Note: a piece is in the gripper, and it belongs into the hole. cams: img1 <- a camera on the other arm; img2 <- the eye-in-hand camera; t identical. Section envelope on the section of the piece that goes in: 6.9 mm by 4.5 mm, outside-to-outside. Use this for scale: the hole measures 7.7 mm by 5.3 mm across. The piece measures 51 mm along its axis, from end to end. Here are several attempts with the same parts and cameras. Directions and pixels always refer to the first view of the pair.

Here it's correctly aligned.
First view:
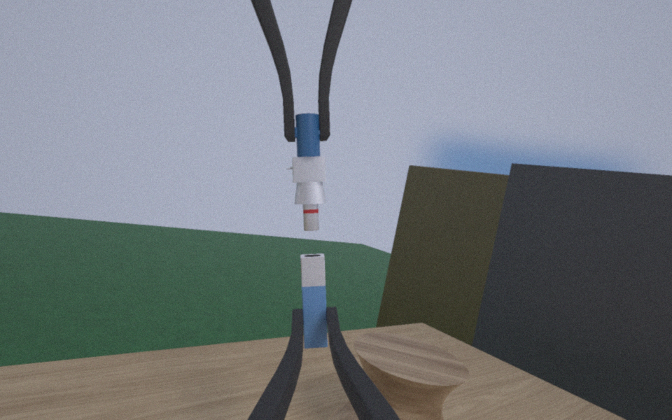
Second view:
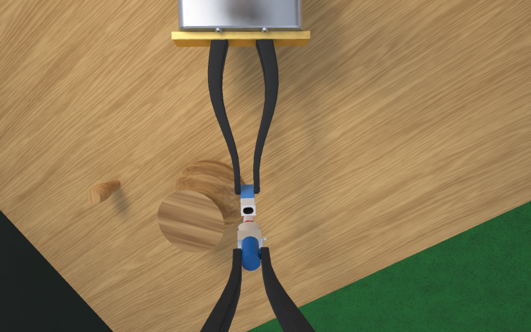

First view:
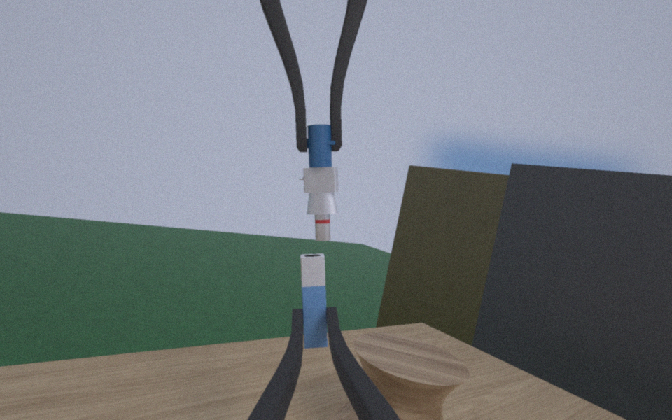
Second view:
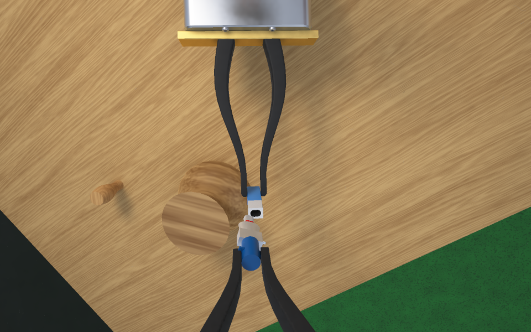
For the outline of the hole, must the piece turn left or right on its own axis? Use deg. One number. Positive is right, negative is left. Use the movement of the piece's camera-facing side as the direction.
17
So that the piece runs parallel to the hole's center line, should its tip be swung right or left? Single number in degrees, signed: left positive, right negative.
0
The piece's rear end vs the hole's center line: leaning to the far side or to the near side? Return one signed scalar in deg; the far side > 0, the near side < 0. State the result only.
0

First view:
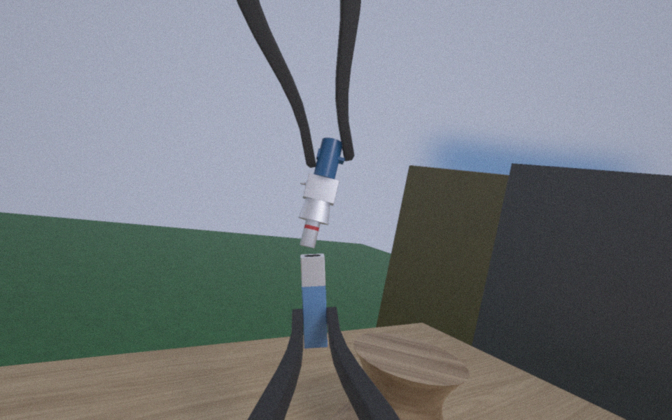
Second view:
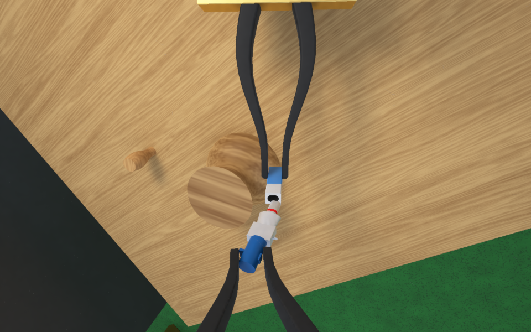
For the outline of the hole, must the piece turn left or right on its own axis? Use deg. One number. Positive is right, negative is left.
0
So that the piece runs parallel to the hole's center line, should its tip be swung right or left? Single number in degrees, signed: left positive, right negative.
-16
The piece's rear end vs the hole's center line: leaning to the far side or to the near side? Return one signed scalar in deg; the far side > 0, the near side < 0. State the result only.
13

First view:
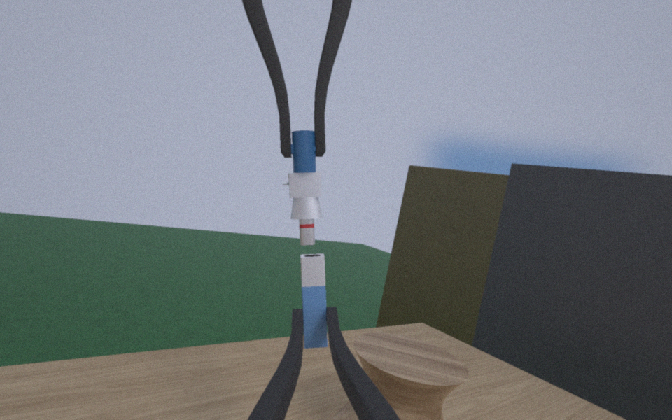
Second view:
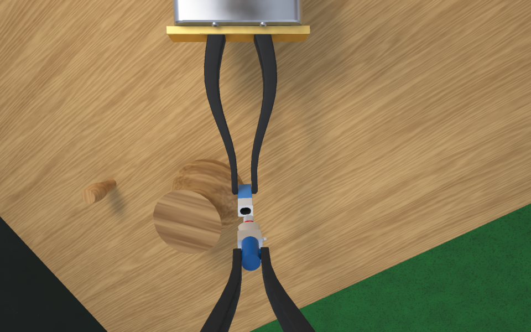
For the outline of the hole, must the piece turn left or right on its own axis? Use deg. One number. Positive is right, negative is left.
0
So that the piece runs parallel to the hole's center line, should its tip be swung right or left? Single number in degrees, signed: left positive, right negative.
0
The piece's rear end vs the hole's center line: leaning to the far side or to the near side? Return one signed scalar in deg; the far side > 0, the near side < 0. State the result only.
0

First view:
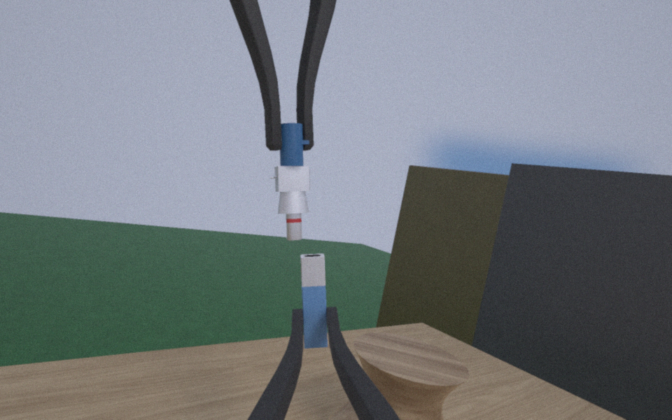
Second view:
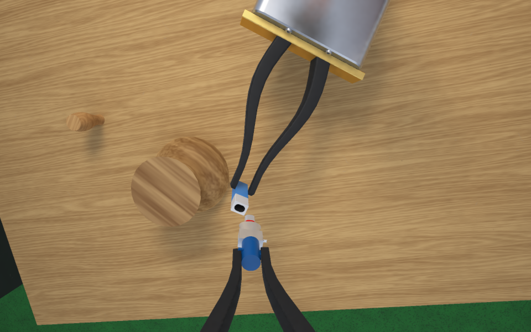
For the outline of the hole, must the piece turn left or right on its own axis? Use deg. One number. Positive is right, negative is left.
-17
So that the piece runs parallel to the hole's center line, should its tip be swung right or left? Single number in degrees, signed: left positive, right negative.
0
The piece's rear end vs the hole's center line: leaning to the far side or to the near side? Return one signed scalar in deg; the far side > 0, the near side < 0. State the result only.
1
